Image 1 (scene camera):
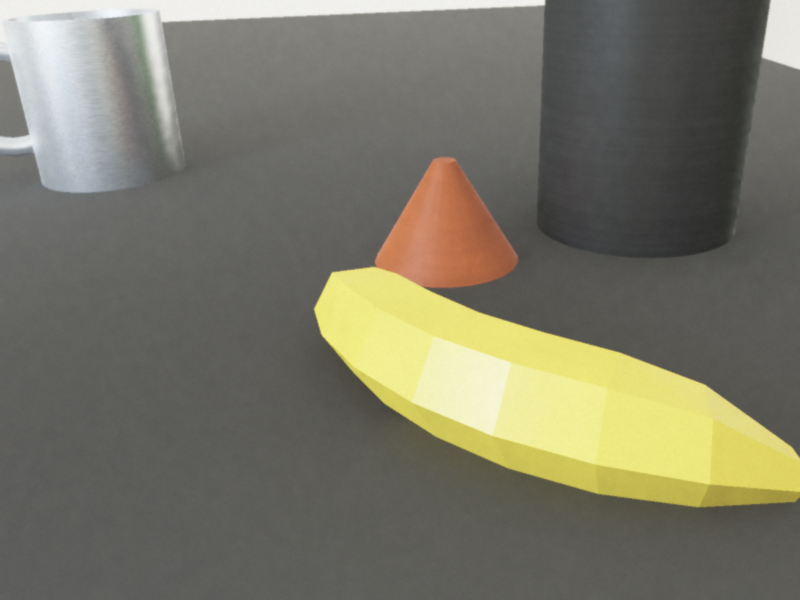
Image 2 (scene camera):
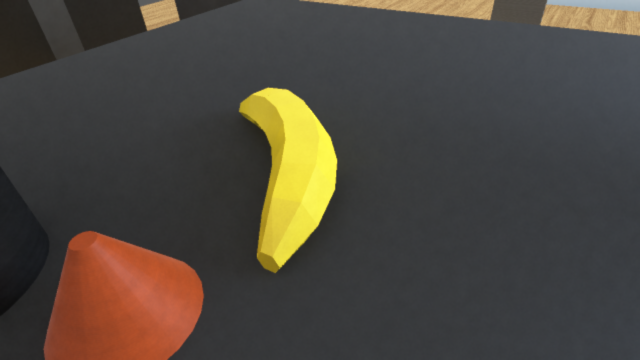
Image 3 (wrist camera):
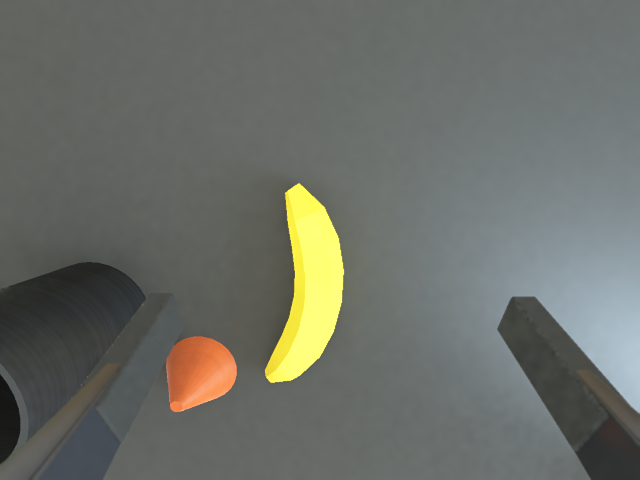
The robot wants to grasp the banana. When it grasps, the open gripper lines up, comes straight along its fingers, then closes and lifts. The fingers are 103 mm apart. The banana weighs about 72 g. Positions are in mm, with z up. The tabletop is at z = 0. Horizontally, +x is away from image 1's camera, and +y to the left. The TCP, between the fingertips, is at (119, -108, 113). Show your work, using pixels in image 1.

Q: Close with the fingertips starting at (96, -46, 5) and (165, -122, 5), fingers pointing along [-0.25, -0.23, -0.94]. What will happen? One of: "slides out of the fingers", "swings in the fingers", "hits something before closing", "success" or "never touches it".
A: Open fingertips: (274, 569) and (595, 367)
Their height above the table: 5 mm
Way in: clear.
The fingers overlap it by 27 mm from their tips.
Width at the pads: 32 mm
Once gripped, the pads press on it head-on.
Weight: about 72 g
Center of mass: (474, 369)
The pads can hold that.
Answer: success
